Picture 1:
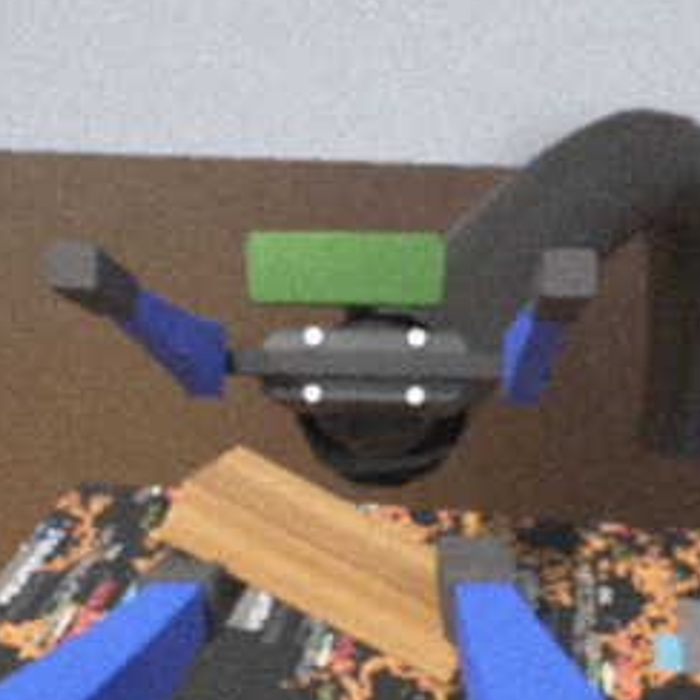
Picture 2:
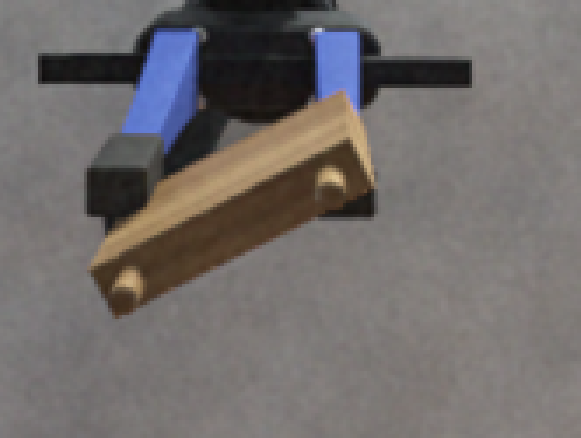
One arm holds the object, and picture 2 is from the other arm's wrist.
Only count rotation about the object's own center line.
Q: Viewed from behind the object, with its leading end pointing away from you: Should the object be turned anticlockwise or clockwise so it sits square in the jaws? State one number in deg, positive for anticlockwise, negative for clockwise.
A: 28
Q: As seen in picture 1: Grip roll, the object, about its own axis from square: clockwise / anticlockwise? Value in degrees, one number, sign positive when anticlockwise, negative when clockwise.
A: -28
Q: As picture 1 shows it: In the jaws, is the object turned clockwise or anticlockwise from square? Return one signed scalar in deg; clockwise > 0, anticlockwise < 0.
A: 28
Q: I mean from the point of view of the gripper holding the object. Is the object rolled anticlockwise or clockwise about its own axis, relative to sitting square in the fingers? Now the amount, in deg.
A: clockwise, 28°
